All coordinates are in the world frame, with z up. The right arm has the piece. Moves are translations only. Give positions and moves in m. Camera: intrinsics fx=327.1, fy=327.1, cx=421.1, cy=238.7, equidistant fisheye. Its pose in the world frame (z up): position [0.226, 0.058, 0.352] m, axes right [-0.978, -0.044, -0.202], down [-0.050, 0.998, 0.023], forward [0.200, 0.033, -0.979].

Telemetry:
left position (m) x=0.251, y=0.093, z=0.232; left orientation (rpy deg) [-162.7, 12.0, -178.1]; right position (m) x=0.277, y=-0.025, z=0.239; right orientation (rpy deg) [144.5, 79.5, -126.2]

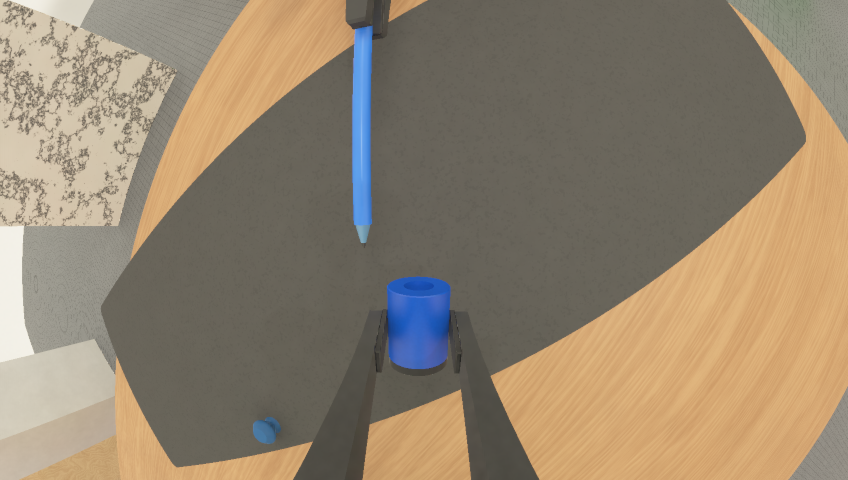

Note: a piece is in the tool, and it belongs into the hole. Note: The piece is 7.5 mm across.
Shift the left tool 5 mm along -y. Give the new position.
x=0.251, y=0.088, z=0.232

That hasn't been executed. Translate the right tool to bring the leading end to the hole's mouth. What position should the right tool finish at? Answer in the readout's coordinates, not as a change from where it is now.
x=0.250, y=-0.013, z=0.250
